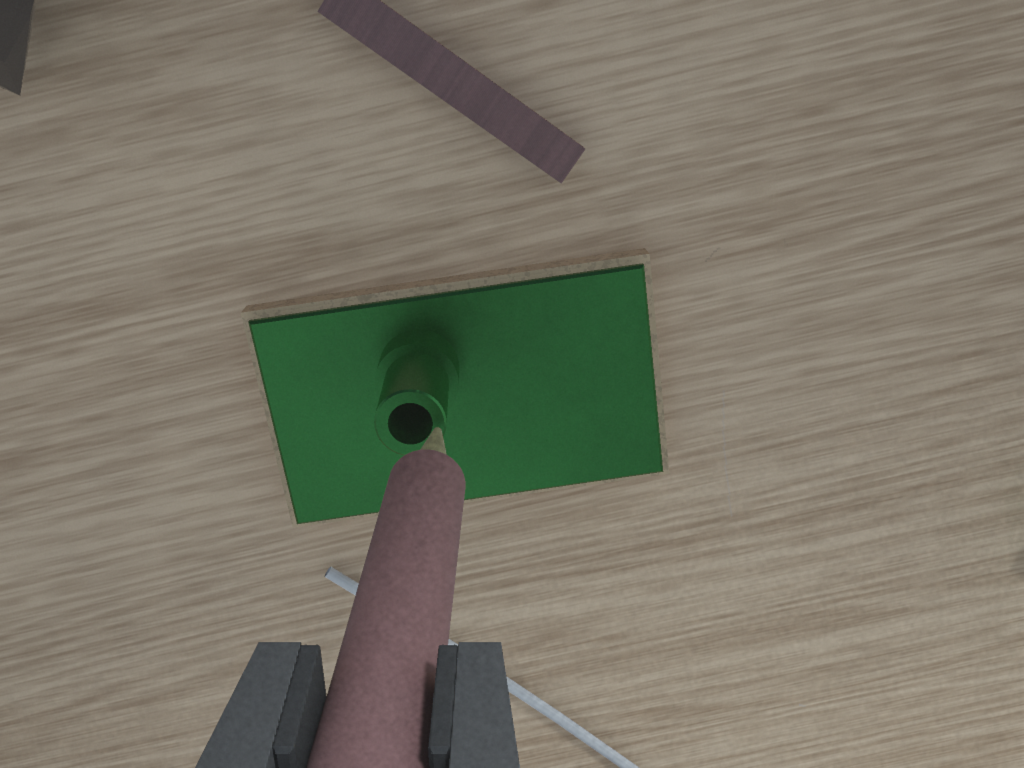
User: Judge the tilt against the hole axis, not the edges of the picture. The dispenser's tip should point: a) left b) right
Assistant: a
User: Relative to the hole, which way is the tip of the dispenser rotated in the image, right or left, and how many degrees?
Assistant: Right, 2 degrees
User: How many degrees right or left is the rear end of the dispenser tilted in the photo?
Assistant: 2° left.
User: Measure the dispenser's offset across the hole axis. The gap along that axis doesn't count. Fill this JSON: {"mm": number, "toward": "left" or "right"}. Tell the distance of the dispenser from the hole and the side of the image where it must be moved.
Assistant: {"mm": 5.1, "toward": "left"}
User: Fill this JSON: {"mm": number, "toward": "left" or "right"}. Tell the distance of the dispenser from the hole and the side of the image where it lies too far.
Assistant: {"mm": 5.1, "toward": "right"}
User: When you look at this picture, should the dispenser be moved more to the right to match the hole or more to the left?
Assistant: left
